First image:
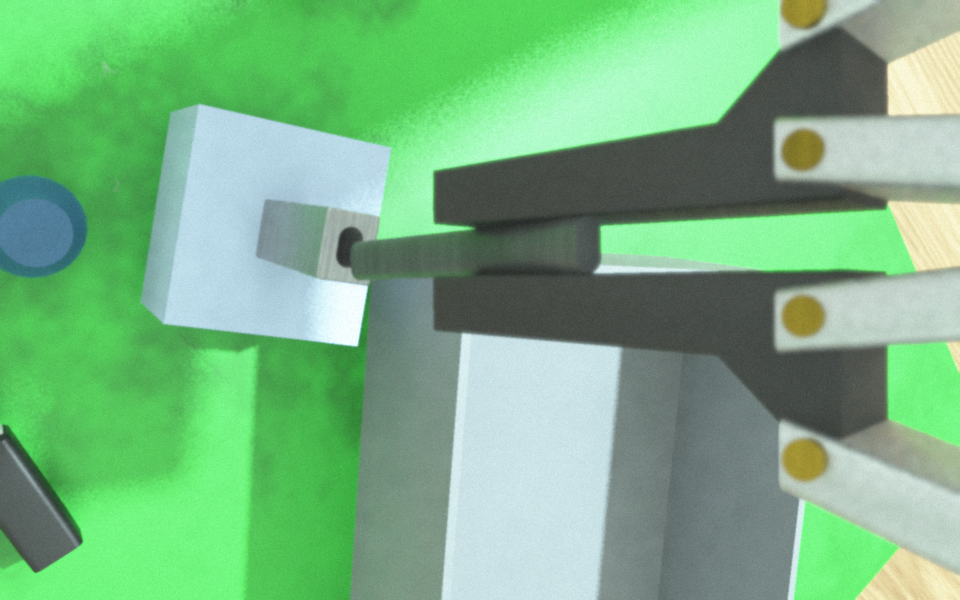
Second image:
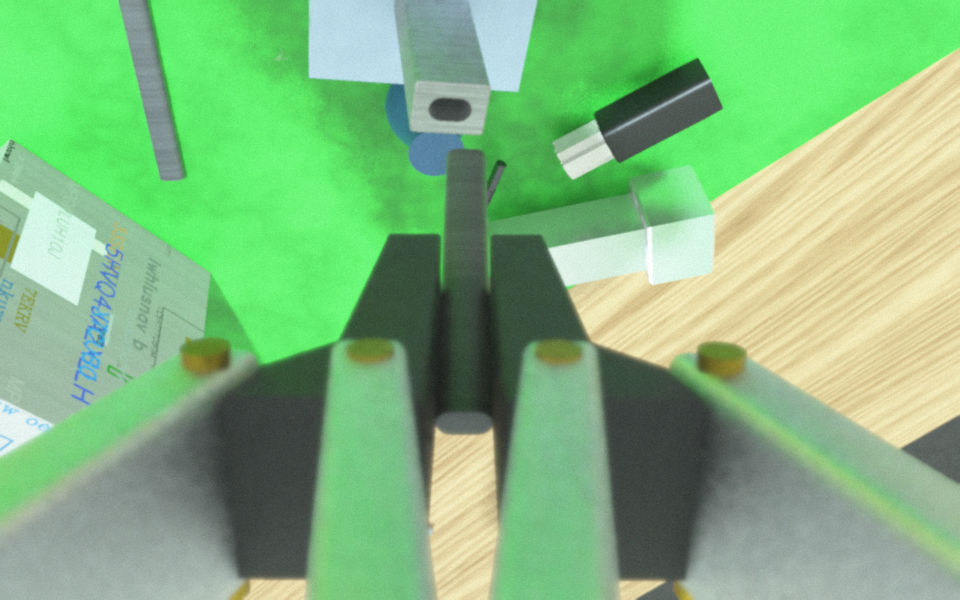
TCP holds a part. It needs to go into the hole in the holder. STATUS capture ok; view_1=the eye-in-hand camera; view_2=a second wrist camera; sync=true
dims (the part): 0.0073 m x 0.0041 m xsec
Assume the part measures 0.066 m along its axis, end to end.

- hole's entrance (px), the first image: (349, 247)
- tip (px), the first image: (360, 261)
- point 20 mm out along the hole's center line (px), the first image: (387, 256)
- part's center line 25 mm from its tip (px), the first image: (427, 256)
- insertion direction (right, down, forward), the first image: [-0.46, -0.13, 0.88]
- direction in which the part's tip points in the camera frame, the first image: [-0.54, 0.00, 0.84]
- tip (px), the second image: (466, 158)
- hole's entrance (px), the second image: (450, 109)
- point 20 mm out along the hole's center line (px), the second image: (462, 173)
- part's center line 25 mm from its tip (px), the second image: (465, 238)
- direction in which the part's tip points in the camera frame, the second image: [-0.01, -0.63, 0.77]
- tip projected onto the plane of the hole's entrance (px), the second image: (458, 119)
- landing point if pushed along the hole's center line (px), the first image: (338, 255)

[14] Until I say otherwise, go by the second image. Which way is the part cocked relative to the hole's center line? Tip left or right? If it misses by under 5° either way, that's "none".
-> right

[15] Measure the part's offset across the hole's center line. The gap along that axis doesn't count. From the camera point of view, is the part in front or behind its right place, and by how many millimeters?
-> Behind, 2.5 mm

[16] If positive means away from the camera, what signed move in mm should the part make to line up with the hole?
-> -2.5 mm

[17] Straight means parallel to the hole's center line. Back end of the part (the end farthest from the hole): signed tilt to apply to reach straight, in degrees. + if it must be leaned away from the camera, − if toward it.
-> 6.4°

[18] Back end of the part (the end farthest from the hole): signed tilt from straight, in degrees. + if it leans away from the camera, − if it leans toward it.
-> -6.4°

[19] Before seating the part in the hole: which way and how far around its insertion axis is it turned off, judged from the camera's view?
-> counterclockwise 7.6°

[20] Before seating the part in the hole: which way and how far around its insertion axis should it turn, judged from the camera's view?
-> clockwise 7.6°
